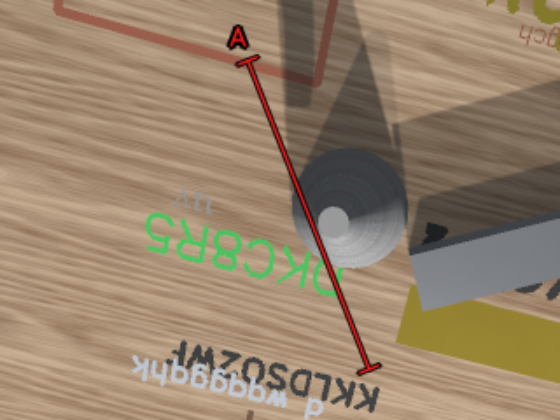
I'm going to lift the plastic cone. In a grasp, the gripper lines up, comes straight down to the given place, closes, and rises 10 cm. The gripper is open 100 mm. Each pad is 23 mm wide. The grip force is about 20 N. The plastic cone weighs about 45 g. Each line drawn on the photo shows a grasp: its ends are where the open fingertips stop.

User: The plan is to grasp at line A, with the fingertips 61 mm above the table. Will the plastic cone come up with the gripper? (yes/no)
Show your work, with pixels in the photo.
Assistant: Open fingertips: (247, 60) and (369, 369)
Way in: clear.
The fingers overlap it by 8 mm from their tips.
Width at the pads: 12 mm
Once gripped, the pads press on it about 15° from head-on.
Weight: about 45 g
Center of mass: (346, 212), 1 mm horizontally from the middle of where it's gripped
The pads can hold that.
Answer: yes
